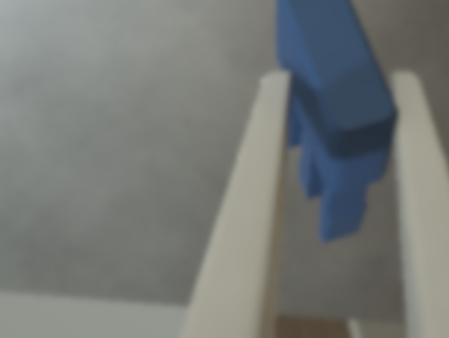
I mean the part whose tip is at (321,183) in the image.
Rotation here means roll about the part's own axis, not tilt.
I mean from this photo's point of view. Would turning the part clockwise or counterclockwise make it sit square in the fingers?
clockwise
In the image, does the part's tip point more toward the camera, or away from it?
away
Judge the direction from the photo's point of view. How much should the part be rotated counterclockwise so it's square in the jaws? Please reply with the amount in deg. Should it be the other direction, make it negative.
-20
